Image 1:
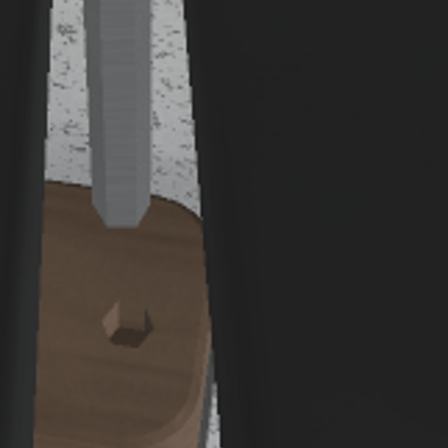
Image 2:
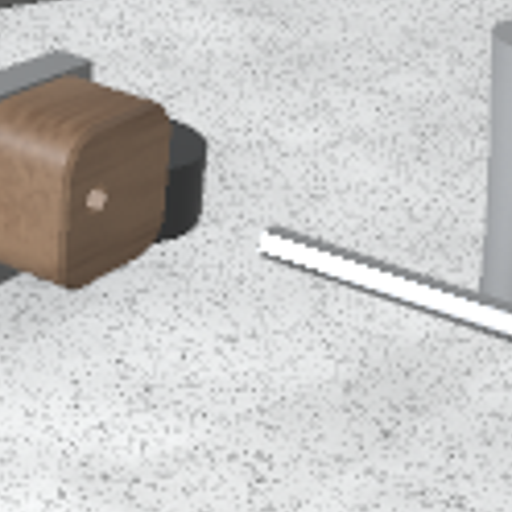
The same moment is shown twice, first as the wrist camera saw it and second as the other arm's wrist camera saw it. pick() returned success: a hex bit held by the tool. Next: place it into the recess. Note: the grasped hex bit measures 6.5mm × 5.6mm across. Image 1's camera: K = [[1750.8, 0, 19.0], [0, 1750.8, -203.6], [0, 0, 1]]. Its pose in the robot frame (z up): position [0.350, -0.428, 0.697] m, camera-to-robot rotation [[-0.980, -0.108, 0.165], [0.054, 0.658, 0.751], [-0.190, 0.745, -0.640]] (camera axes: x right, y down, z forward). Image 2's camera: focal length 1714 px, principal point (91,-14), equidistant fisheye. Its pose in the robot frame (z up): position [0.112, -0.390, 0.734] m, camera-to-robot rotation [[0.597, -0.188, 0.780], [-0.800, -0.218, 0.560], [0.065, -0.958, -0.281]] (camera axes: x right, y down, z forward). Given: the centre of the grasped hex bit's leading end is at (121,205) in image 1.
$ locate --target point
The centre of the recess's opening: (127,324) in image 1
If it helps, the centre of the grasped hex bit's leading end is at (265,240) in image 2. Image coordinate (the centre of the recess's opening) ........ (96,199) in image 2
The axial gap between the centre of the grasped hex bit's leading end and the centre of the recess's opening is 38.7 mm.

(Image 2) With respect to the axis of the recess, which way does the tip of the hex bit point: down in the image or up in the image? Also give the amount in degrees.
0 degrees
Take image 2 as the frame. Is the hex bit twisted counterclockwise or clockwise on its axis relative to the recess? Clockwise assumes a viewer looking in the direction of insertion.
Counterclockwise
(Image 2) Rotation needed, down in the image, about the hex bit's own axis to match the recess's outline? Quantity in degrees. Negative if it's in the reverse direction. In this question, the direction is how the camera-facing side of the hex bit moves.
-10
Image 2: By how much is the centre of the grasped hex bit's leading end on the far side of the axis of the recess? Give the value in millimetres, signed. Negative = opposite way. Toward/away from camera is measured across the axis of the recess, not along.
-1.8
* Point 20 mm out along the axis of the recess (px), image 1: (126,253)
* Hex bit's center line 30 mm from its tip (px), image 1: (118,58)
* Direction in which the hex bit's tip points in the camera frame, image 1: [0.05, 0.66, 0.75]
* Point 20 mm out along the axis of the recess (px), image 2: (180,228)
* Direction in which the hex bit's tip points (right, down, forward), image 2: [-0.80, -0.22, 0.56]
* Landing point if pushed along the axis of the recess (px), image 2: (97,182)
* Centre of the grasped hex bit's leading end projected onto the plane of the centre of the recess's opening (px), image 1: (124,350)
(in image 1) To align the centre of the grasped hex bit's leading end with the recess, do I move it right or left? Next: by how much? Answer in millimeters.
Right, 0.5 mm
